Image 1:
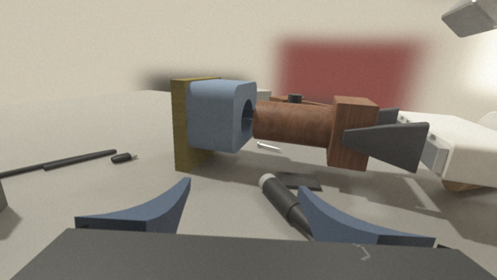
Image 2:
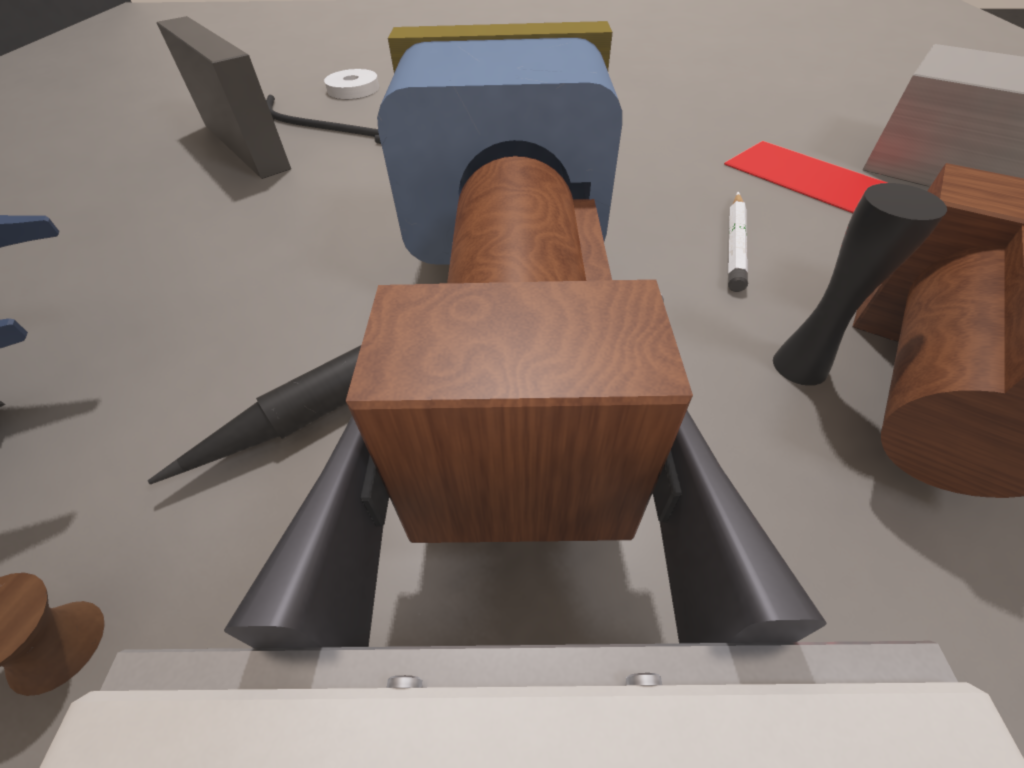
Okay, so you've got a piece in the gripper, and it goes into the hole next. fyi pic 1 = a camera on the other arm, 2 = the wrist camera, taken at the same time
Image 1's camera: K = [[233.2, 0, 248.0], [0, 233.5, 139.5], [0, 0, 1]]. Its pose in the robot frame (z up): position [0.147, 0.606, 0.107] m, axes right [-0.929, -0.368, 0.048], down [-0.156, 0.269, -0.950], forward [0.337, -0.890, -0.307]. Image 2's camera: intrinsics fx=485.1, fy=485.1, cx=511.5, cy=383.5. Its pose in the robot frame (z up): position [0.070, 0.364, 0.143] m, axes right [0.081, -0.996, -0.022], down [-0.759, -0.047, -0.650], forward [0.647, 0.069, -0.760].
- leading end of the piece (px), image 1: [257, 119]
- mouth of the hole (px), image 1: [247, 118]
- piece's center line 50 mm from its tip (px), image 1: [305, 125]
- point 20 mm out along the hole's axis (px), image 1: [265, 120]
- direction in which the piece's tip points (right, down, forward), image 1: [-0.96, -0.13, 0.26]
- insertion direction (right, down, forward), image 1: [-0.96, -0.13, 0.26]
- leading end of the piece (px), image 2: [515, 215]
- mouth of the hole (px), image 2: [515, 198]
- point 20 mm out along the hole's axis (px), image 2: [515, 228]
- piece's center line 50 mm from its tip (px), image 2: [517, 309]
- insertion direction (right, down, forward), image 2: [0.00, -0.76, 0.65]
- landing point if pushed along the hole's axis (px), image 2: [515, 198]
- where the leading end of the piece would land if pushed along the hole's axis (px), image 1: [247, 118]

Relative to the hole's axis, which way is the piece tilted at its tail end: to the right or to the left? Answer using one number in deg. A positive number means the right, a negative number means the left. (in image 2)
0
